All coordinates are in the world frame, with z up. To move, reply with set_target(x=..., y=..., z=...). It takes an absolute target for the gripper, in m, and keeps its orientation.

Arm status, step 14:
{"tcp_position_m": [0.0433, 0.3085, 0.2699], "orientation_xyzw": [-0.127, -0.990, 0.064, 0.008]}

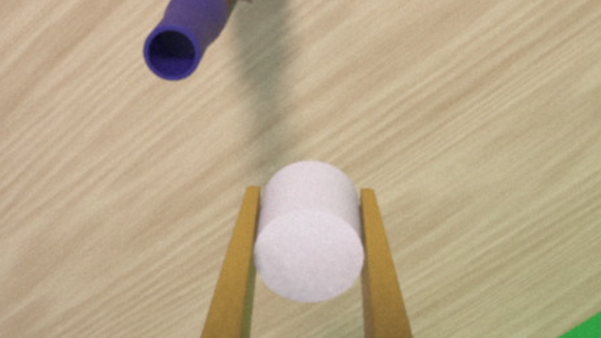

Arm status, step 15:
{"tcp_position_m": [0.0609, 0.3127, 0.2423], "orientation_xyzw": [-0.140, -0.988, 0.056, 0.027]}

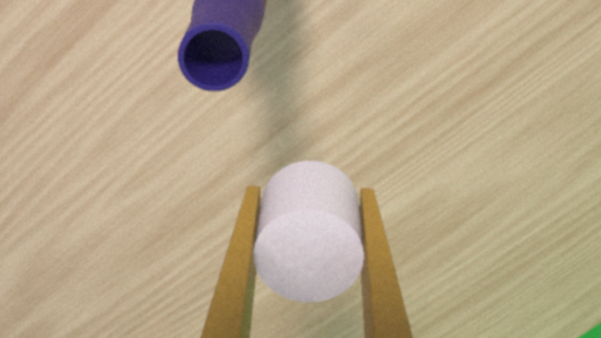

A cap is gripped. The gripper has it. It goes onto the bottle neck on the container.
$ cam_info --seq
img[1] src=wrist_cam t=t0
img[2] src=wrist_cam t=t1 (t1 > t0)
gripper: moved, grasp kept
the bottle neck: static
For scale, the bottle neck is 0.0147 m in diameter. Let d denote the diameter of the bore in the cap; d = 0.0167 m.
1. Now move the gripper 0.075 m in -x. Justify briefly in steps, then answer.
Now at [0.0609, 0.3127, 0.2423]
Move by [-0.0750, 0.0000, 0.0000]
x: 0.0609 - 0.0750 = -0.0141
y: 0.3127 + 0.0000 = 0.3127
z: 0.2423 + 0.0000 = 0.2423
=> set_target(x=-0.0141, y=0.3127, z=0.2423)
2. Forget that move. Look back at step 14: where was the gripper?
[0.0433, 0.3085, 0.2699]
